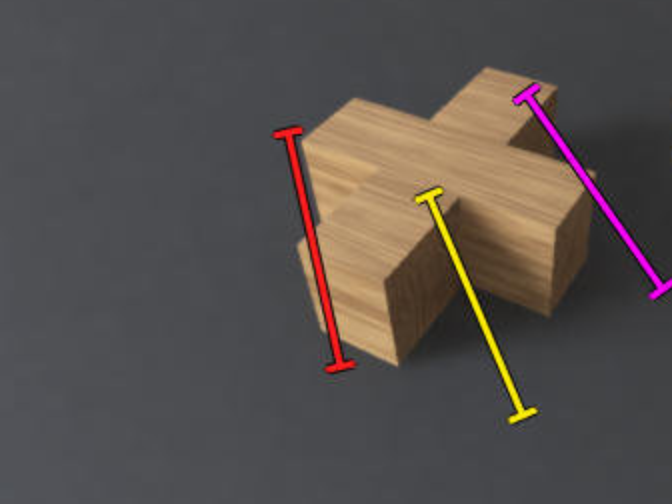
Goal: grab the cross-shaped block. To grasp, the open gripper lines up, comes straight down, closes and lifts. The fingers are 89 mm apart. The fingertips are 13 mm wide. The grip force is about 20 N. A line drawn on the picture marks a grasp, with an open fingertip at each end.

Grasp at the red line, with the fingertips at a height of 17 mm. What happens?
It slips out as the fingers close.
